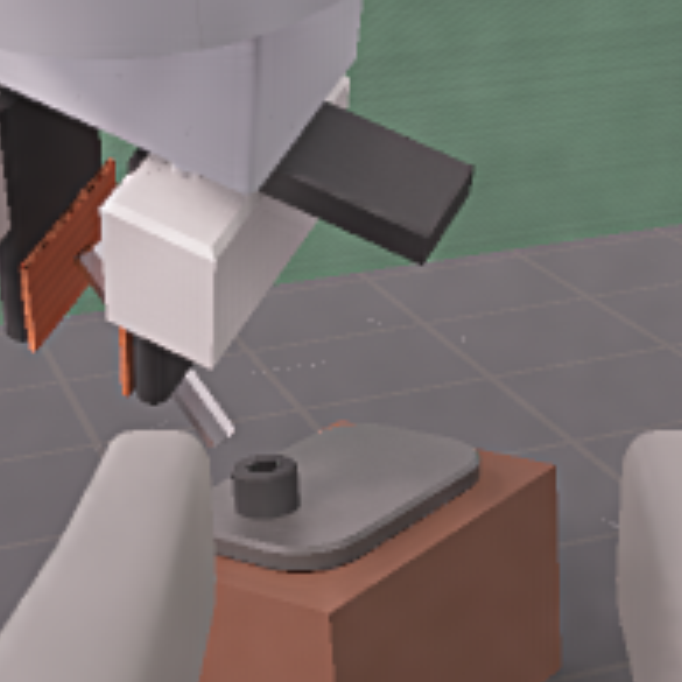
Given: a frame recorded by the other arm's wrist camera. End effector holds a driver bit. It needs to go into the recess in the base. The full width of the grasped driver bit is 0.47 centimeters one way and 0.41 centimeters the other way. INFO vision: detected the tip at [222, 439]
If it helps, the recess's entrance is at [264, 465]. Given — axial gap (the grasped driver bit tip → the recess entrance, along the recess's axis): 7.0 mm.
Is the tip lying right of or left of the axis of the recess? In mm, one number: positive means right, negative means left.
-5.7
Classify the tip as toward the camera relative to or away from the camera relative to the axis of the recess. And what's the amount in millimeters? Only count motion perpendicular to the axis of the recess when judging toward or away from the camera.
toward, 5.8 mm
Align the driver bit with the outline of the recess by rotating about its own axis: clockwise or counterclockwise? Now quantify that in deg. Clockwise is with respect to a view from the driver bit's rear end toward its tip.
Unclear from this view: probably between 27° clockwise and 23° counterclockwise. A closer look or another angle would help.
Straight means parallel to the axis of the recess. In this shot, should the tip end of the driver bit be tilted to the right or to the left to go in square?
It should be tilted to the left.
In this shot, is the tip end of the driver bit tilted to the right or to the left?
It's tilted to the right.
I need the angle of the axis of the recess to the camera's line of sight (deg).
68°
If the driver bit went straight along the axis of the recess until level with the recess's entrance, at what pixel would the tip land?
[227, 483]
